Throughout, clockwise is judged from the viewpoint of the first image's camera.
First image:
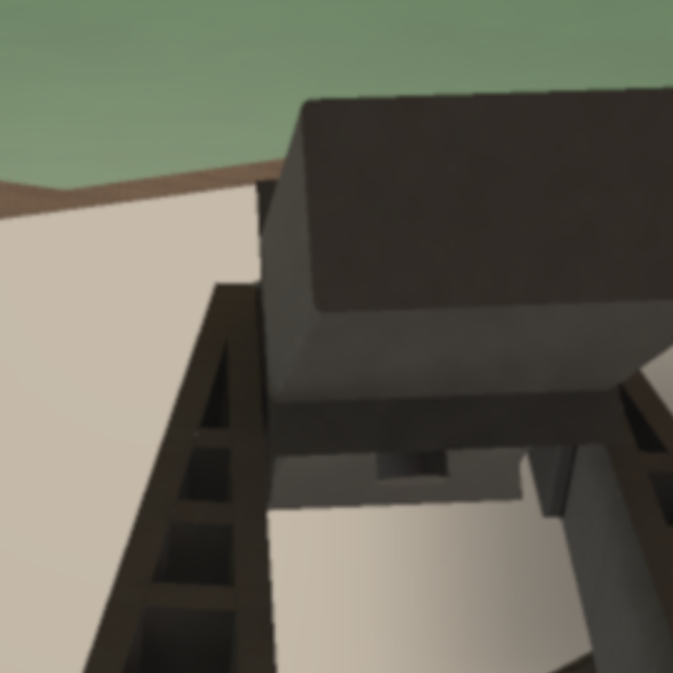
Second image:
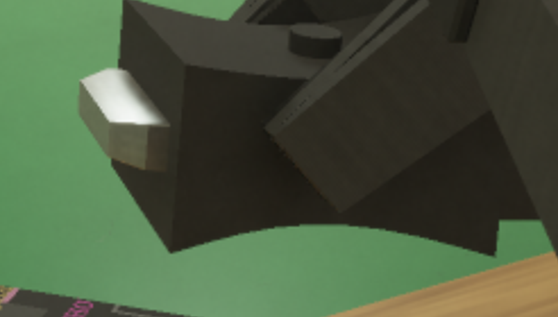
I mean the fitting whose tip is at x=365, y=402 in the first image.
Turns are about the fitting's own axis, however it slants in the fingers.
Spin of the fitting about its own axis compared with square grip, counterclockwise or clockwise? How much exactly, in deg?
Counterclockwise, 5°
